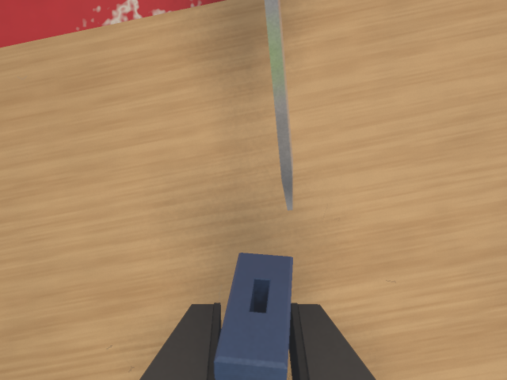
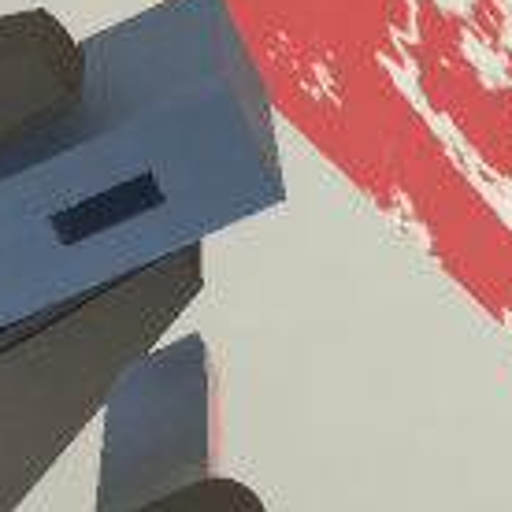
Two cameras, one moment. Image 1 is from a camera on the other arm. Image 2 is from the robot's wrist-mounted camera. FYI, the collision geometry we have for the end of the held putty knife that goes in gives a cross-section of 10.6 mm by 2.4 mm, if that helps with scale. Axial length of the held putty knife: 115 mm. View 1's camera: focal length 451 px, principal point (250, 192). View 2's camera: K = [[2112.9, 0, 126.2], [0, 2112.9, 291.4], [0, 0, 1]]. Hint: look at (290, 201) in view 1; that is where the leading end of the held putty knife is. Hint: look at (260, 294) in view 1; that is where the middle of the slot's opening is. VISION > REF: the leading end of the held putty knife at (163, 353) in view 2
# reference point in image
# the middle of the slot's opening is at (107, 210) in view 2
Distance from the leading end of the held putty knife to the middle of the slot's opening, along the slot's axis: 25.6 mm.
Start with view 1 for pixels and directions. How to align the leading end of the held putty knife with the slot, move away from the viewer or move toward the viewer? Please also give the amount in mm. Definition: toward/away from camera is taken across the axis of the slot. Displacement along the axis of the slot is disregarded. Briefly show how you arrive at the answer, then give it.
View 1: tip at (290, 201), slot at (260, 294)
View 2: tip at (163, 353), slot at (107, 210)
Let g be the gap along the axis, d the offset away from view 1's camera, and s the offset to the right in view 1
s ≈ 6.2 mm
In view 1 it looks 21.1 mm out along the axis: 0.75 g + 0.66 d - 0.02 s = 21.1
In view 2 it looks 5.7 mm across the axis (right is positive): 0.87 d + 0.49 s = 5.7
Solving: g = 25.6 mm, d = 3.1 mm
So: toward, 3.1 mm

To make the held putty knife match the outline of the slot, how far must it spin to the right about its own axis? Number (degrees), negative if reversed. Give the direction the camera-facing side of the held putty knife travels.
-1

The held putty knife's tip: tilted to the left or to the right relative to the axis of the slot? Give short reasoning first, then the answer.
Tip at (290, 201)
30 mm back along its center line: (278, 69)
If it were straight, that would be at (299, 70)
The difference has a component of 20.2 px to the left
At about 5.02 px/mm, that's 20.2 / 5.02 = 4.0 mm
Its back end leans asin(4.0 / 30) = 8° that way, so its tip points to the right
So: right

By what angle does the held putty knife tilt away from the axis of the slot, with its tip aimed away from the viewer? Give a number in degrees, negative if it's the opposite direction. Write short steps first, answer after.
If it were straight, the held putty knife would be seen about 61° from end-on
It's seen about 63° from end-on
Its back end leans 63 - 61 = 2° away from the viewer, so its tip points toward the viewer
So: -2

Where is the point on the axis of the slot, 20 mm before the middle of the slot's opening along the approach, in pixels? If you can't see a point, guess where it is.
(262, 227)

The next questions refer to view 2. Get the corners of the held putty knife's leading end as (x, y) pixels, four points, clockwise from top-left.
(123, 365), (197, 330), (203, 340), (128, 375)

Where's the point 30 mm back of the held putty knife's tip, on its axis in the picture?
(158, 473)

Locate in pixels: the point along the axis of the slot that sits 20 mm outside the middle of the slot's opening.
(106, 291)

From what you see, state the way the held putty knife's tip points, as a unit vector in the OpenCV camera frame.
[0.03, -0.31, 0.95]

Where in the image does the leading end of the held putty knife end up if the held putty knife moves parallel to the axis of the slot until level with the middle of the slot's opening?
(158, 243)

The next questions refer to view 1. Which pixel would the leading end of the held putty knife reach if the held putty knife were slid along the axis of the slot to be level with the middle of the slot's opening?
(284, 288)

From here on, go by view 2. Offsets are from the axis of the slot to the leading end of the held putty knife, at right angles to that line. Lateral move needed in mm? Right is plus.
-5.5 mm
